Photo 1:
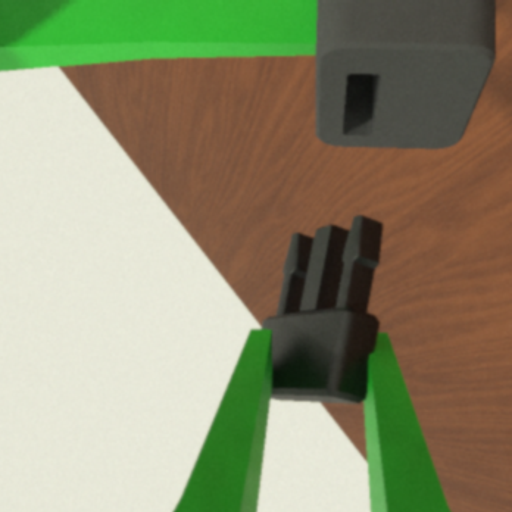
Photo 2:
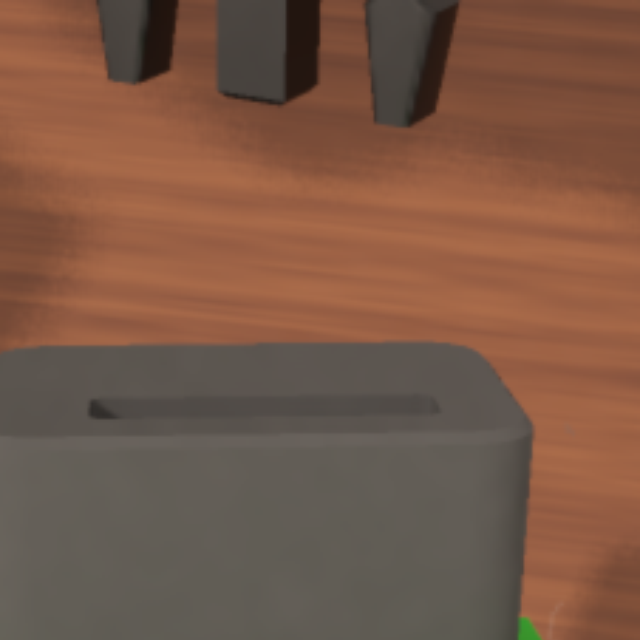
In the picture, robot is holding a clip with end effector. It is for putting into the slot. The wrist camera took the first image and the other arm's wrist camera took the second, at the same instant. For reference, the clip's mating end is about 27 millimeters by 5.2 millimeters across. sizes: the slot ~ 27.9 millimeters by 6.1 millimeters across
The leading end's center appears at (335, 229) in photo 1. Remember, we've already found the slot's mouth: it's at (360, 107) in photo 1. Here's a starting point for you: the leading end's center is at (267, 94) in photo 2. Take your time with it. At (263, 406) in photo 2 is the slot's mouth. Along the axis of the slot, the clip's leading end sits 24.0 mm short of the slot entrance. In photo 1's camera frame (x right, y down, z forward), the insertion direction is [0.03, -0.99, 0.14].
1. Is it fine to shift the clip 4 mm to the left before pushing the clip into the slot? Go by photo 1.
Not yet. That move goes the wrong way. Swing the clip's tail end 9° to the right, pivoting on its leading end. Twist it 32° anticlockwise, as seen from its tail end. Move the clip 4 mm to the right. Then push it straight in.
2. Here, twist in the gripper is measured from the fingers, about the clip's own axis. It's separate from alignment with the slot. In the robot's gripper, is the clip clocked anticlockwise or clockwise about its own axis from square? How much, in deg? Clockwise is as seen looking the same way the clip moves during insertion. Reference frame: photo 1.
clockwise, 32°
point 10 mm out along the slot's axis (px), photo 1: (359, 157)
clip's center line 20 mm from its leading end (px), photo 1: (315, 333)
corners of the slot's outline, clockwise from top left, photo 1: (347, 73), (381, 74), (371, 135), (342, 135)
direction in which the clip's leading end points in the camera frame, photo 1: [0.19, -0.97, 0.14]
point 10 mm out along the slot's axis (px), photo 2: (264, 279)
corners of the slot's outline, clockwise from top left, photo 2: (89, 398), (432, 394), (443, 414), (87, 419)
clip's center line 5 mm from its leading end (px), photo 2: (268, 21)
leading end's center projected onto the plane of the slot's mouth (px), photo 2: (265, 420)
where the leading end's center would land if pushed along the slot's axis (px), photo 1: (338, 106)
